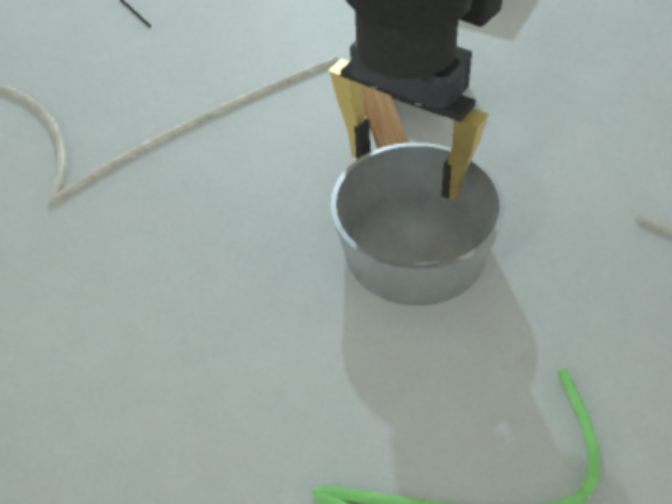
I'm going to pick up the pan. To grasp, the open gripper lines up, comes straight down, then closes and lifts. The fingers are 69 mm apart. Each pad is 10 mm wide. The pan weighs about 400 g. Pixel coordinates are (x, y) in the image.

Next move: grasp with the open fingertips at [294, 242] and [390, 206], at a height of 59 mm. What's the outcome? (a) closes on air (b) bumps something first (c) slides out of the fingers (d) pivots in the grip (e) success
a
